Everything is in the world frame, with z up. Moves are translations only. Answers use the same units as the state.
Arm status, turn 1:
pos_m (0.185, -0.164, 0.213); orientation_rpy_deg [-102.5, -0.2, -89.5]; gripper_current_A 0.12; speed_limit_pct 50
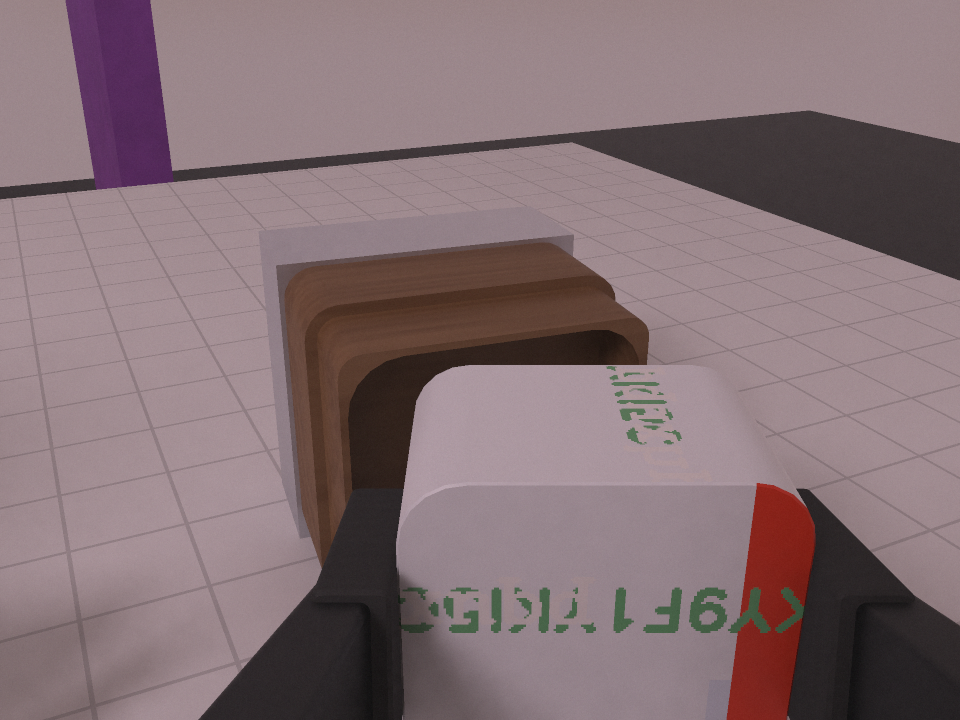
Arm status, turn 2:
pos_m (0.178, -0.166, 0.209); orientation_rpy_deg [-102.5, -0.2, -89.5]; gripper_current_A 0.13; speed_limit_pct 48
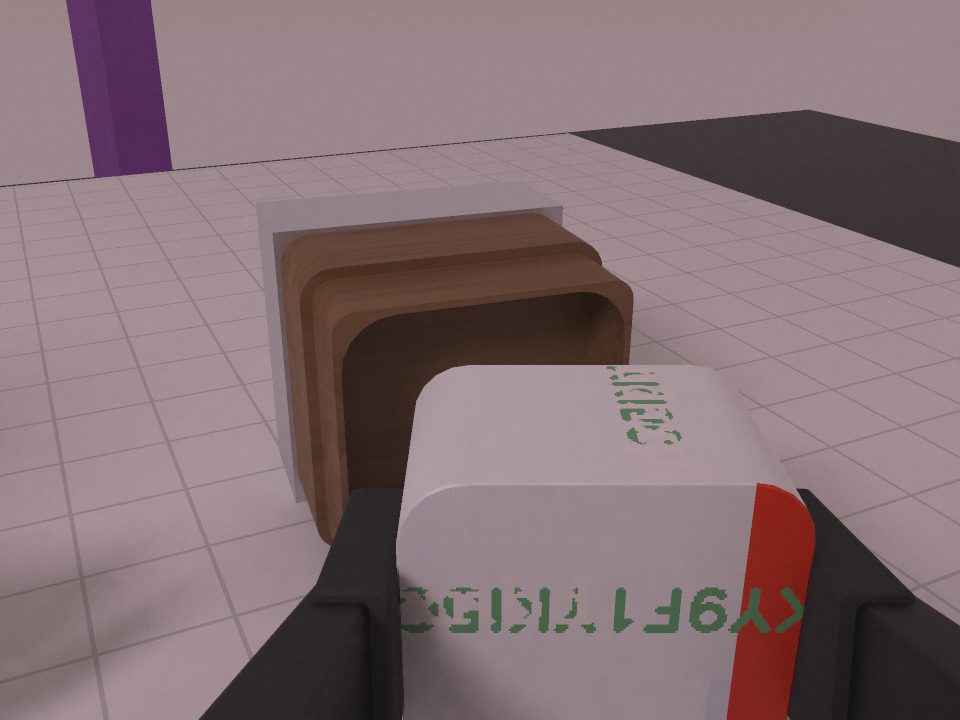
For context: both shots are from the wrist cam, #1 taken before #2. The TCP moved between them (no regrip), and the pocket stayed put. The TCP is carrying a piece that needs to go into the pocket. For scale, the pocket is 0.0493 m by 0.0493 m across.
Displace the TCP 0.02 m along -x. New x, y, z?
(0.158, -0.166, 0.209)

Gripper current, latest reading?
0.13 A
